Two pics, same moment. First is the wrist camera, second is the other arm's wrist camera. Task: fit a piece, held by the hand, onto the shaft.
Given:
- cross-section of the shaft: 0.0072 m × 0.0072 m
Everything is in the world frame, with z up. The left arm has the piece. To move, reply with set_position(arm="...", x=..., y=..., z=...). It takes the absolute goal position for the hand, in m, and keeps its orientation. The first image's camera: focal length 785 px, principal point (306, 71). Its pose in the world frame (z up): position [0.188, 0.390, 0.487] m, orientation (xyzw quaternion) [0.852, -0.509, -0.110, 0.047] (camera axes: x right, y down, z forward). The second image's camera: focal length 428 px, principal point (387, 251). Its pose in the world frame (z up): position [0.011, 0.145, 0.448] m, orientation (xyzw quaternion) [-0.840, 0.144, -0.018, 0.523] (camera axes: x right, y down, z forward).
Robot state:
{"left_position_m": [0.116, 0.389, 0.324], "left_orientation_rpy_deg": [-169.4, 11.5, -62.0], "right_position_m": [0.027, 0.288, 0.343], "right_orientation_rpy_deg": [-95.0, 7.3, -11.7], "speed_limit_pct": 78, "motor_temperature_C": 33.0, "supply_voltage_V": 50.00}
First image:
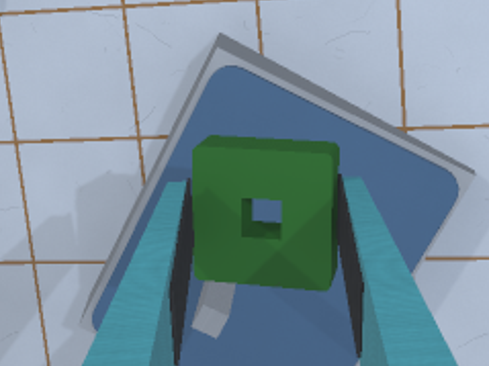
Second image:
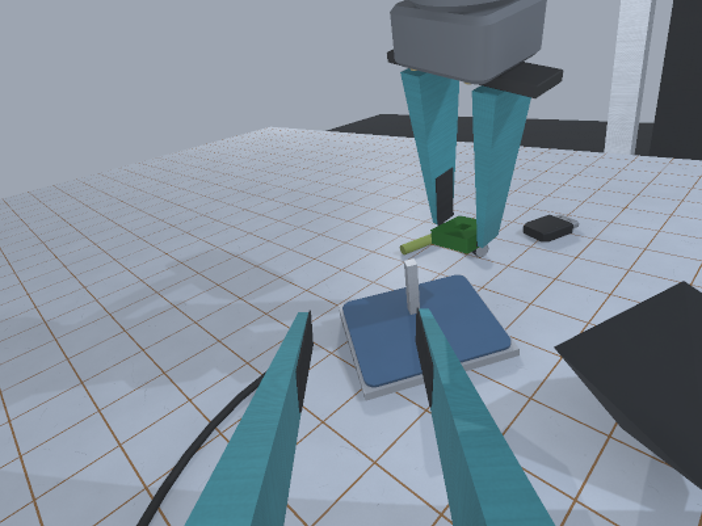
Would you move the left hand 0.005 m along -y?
set_position(arm="left", x=0.116, y=0.384, z=0.324)
